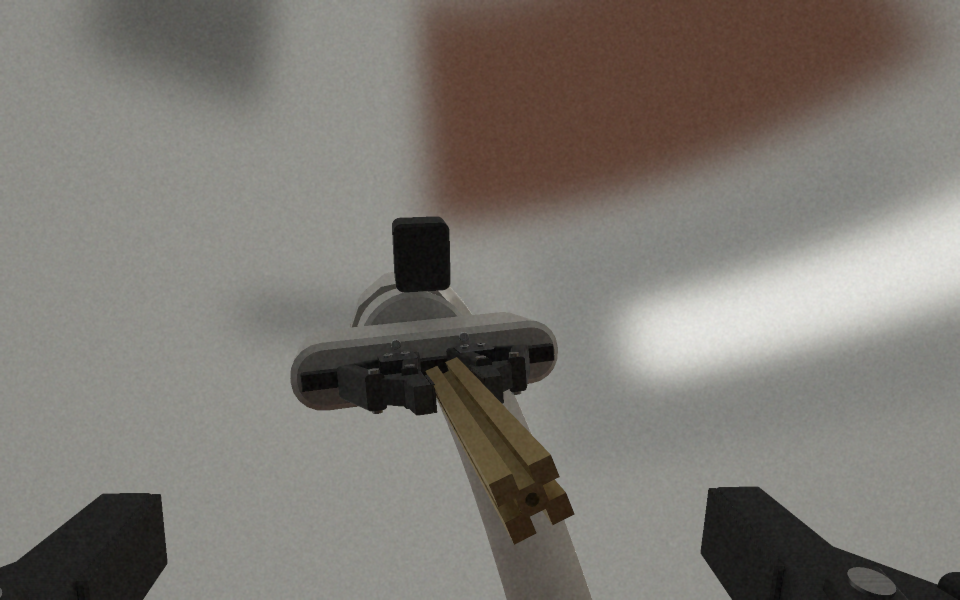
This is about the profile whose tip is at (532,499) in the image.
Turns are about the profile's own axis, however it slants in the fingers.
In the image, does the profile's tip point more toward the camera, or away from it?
Toward

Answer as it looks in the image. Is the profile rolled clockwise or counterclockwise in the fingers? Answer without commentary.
Counterclockwise
